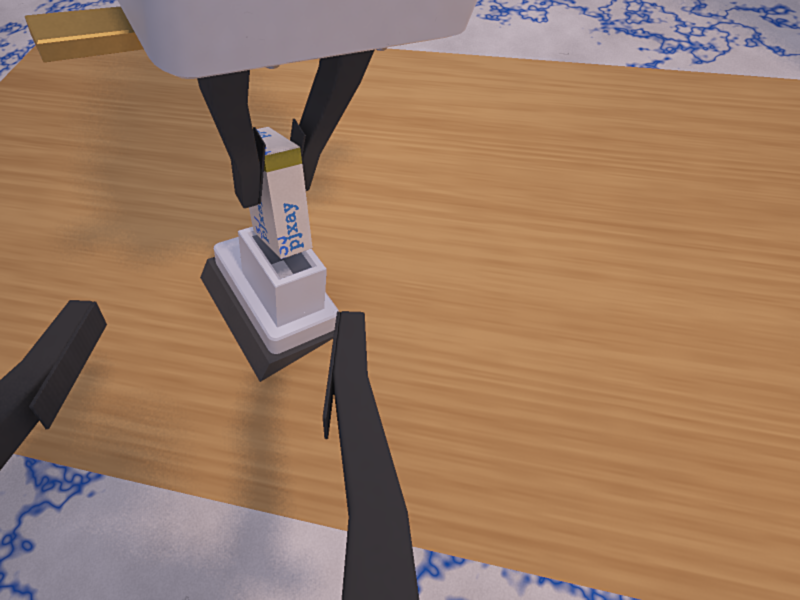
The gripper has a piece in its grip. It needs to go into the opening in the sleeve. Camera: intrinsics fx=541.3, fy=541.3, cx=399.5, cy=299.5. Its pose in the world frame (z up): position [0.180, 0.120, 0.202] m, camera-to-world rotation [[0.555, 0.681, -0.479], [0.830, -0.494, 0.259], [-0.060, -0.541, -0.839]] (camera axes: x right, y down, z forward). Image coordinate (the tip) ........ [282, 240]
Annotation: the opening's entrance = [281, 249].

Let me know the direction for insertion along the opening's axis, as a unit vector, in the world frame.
[0.00, -0.24, -0.97]
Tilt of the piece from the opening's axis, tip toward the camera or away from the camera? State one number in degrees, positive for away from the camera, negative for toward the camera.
-14.7
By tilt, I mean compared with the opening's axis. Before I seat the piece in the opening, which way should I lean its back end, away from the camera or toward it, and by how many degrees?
Toward the camera, by 14.7 degrees.
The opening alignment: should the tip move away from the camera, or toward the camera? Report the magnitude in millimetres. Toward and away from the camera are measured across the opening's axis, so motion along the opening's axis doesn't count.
0.9 mm away
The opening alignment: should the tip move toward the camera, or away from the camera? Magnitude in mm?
0.9 mm away
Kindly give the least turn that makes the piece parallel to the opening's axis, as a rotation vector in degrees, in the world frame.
[0, 16, -4]
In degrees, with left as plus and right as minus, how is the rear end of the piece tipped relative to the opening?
+6.5°
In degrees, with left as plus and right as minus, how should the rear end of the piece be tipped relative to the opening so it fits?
-6.5°
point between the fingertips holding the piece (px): [273, 191]
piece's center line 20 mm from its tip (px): [275, 198]
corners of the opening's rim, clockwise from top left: [251, 233], [282, 224], [312, 264], [280, 276]
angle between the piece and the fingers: 29.2 degrees
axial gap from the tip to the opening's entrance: 6.3 mm
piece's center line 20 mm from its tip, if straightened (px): [281, 205]
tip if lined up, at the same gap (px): [281, 239]
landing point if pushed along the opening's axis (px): [282, 250]
